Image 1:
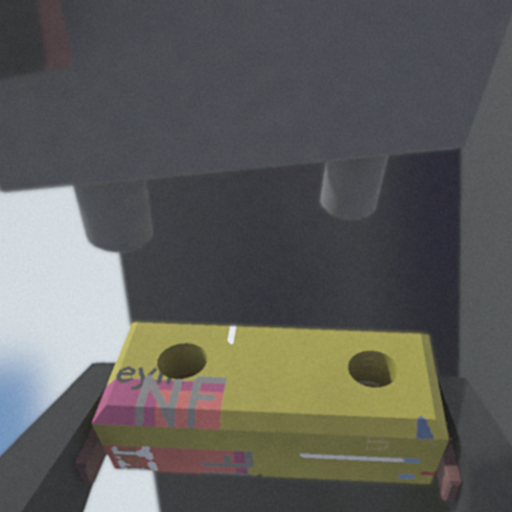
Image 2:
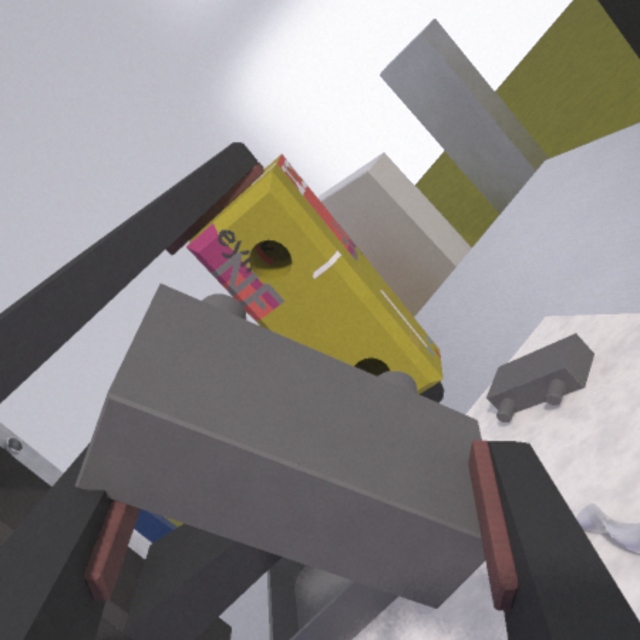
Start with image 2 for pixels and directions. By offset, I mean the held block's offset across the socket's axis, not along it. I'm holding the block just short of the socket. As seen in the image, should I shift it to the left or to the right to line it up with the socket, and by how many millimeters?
To the right, 1.1 mm
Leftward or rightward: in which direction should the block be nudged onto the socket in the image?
Rightward
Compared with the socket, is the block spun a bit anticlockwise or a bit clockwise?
anticlockwise
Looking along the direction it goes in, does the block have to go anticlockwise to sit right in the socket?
No
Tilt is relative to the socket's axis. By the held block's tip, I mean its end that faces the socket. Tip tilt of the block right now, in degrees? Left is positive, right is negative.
+3°
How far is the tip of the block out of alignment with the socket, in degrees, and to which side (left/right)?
3 degrees, left
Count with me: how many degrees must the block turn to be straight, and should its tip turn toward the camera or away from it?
4 degrees, away from the camera.
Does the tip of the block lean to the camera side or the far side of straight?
It leans to the camera side, by 4°.
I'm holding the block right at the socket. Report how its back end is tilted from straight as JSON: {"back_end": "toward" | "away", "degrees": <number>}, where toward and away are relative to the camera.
{"back_end": "away", "degrees": 4}
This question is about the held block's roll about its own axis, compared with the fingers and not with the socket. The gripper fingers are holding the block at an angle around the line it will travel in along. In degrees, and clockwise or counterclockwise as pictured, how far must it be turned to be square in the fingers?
27 degrees, counterclockwise
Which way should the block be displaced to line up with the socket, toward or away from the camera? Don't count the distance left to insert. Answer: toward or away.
away
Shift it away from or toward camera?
Away
